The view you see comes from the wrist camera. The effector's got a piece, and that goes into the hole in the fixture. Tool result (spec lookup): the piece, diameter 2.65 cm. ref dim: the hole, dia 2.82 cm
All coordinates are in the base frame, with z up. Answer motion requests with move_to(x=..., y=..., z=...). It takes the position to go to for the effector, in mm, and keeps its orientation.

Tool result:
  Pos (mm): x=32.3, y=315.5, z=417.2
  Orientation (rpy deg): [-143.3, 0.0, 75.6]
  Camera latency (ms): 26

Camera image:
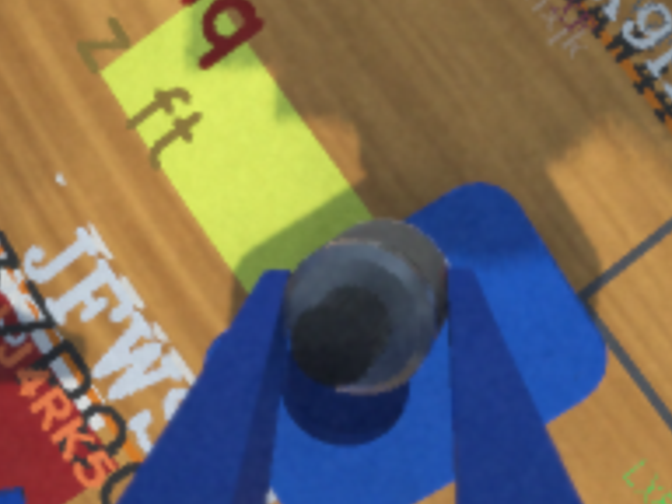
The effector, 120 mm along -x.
move_to(x=-87.7, y=315.5, z=417.2)
